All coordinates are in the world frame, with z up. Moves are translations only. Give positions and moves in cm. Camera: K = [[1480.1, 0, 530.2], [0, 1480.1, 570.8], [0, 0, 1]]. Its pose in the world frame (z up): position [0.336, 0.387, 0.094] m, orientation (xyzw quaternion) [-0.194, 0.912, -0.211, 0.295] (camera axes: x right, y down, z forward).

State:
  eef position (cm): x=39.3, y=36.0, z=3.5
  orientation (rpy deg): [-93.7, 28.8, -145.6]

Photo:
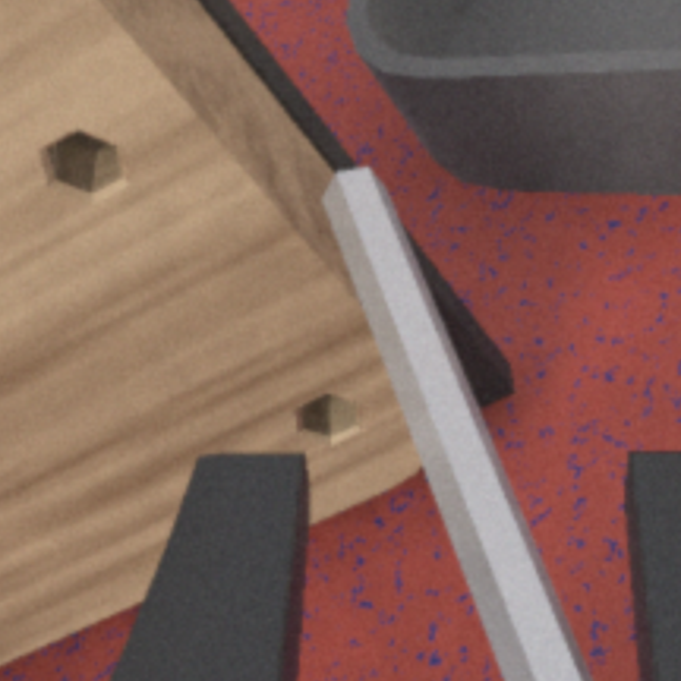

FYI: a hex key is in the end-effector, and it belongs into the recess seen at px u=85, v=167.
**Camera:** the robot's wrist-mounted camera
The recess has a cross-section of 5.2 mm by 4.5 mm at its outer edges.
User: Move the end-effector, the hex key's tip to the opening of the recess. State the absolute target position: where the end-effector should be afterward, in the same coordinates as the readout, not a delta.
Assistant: x=40.6, y=36.8, z=4.5
